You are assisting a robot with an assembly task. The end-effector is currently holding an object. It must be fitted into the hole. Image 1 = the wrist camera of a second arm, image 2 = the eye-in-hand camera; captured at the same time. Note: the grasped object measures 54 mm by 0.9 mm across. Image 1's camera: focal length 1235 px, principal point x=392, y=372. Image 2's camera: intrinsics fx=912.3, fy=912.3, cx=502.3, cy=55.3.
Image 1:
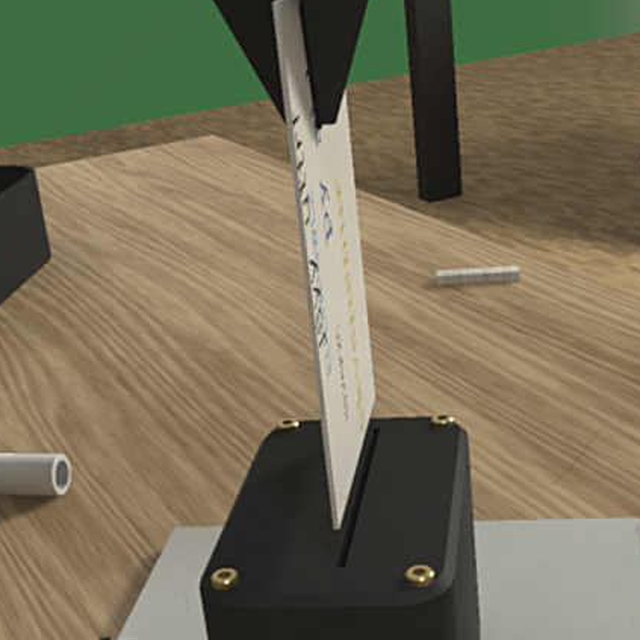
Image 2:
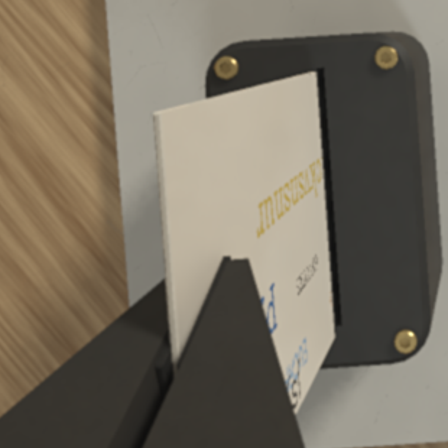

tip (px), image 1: x=356, y=456
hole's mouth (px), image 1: x=360, y=490
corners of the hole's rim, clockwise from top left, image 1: x=372, y=429, x=379, y=429, x=345, y=564, x=336, y=565
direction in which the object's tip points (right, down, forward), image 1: [0.08, 0.92, 0.39]
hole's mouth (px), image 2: x=329, y=197
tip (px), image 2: x=323, y=205
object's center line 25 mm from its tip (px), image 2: x=296, y=233
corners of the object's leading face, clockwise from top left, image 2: x=311, y=79, x=316, y=79, x=334, y=330, x=329, y=331
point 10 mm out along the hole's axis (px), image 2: x=320, y=206
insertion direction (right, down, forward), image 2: [-0.01, -0.03, 1.00]
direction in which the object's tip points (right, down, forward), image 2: [-0.01, -0.03, 1.00]
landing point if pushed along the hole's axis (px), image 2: x=329, y=198
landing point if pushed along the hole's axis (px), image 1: x=360, y=491
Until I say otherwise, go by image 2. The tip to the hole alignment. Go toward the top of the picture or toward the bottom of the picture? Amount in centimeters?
0.03 cm up
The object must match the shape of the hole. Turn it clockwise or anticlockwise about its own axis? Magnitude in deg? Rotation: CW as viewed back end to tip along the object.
0°
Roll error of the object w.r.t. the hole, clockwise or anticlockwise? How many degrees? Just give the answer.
0°
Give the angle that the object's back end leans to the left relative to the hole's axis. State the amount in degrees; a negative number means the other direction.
0
